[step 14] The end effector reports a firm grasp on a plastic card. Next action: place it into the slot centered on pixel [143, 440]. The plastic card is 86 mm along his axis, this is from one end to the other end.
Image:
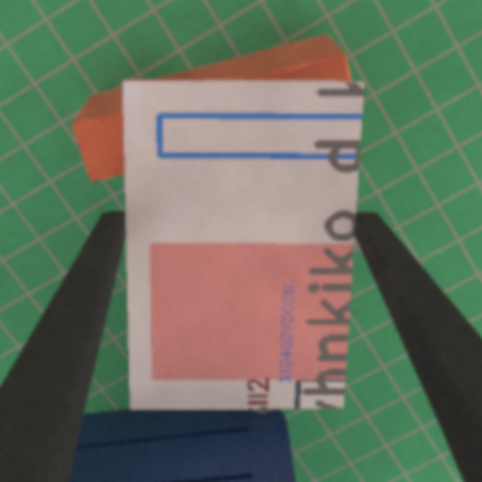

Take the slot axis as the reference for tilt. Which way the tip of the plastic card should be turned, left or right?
It should be turned to the right.
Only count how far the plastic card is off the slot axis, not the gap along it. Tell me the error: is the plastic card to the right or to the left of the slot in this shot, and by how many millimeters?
To the right, 24.6 millimeters
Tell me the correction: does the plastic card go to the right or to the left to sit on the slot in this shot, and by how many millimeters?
To the left, 24.6 millimeters
